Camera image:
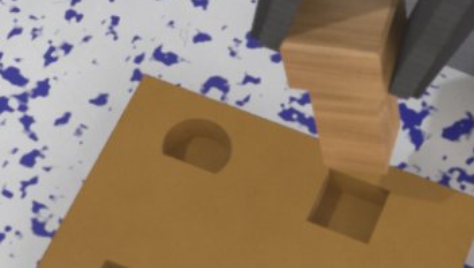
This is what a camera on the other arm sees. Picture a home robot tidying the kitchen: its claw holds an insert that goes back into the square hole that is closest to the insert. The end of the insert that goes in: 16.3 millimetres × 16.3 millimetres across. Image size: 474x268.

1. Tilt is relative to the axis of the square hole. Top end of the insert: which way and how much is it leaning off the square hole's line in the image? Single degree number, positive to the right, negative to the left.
-13°
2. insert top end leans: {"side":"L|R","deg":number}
{"side":"L","deg":13}
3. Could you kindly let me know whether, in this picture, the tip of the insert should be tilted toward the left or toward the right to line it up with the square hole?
The tip should be tilted toward the left.
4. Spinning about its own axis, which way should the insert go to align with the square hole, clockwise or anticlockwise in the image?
It should go clockwise.
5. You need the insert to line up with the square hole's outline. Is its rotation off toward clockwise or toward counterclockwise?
It's off toward counterclockwise.
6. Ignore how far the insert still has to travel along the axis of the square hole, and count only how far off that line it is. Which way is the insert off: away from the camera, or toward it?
away
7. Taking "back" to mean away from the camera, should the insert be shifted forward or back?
forward
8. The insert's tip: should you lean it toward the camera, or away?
away
